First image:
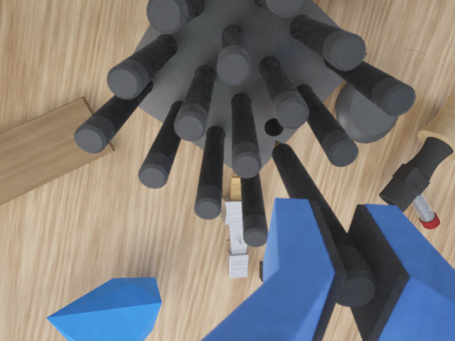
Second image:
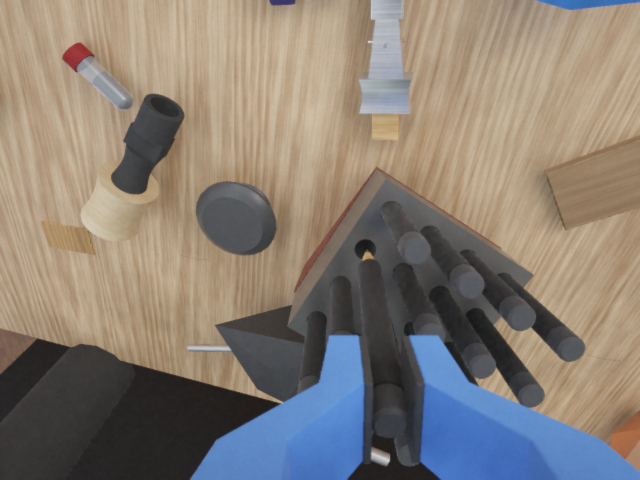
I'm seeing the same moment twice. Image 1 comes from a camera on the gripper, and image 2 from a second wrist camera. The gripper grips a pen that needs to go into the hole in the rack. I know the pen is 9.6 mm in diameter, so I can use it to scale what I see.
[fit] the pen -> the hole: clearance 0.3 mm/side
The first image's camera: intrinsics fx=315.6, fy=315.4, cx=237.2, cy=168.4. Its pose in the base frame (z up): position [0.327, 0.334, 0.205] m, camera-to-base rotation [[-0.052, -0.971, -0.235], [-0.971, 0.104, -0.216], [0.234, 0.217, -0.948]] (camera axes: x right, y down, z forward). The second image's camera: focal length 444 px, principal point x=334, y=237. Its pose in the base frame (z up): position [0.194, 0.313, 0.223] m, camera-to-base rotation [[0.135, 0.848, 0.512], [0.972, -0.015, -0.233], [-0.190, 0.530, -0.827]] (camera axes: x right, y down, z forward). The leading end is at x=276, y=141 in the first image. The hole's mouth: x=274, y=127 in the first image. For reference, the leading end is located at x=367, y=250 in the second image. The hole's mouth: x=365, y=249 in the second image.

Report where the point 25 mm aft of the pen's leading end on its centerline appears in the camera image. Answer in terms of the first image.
x=285, y=159

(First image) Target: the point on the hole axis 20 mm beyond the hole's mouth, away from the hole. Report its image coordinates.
x=279, y=143

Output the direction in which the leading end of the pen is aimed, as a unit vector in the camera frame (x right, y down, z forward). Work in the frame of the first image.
[-0.04, -0.37, 0.93]

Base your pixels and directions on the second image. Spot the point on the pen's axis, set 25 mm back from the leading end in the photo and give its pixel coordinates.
x=370, y=276

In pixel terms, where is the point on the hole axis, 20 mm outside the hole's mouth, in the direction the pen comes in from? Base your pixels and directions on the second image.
x=368, y=262

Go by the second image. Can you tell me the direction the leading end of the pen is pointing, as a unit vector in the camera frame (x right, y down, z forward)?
[0.01, -0.39, 0.92]

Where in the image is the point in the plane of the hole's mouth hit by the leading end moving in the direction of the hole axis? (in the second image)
x=365, y=243

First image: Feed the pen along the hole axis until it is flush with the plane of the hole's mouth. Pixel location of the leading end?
x=273, y=132

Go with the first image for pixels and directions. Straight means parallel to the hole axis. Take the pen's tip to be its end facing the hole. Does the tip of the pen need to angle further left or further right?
Further right

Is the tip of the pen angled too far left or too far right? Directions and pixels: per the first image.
Too far left

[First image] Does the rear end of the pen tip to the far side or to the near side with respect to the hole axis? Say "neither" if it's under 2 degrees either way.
Near side

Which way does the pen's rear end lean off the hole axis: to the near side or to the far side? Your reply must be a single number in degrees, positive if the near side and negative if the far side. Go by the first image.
7

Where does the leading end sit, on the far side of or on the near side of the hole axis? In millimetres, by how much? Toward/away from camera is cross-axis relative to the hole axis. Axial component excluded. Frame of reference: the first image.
2.6 mm to the far side

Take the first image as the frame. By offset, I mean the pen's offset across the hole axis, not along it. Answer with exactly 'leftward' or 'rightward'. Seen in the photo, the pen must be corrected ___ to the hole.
rightward

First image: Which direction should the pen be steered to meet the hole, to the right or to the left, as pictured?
It should be steered to the right.
